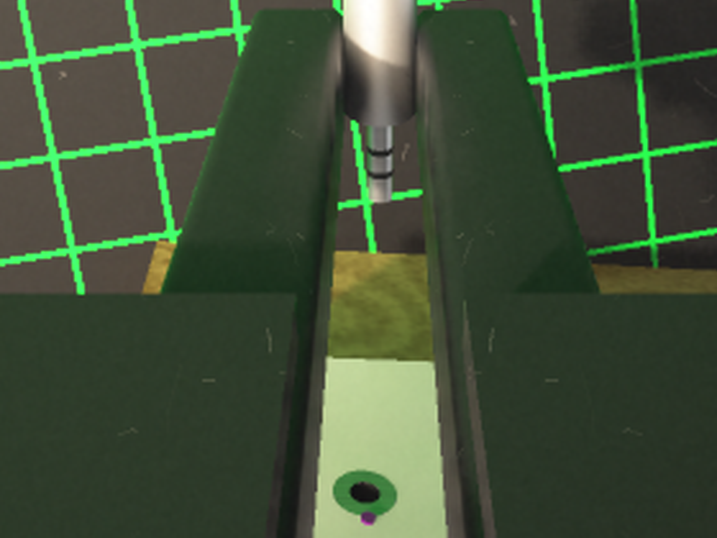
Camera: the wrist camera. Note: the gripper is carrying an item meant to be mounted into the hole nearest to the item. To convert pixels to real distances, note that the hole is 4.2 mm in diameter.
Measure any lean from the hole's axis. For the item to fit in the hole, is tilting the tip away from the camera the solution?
No

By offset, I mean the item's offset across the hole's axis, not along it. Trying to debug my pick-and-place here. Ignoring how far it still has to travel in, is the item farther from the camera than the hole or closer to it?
Farther

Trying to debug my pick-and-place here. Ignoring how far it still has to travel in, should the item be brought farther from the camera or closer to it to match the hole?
Closer

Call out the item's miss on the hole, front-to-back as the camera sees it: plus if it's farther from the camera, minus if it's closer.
+9.9 mm

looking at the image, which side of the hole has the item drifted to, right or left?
left

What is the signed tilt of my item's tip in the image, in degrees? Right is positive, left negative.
5°

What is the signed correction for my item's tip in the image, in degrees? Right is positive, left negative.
-5°

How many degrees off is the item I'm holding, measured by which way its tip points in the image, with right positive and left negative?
5°
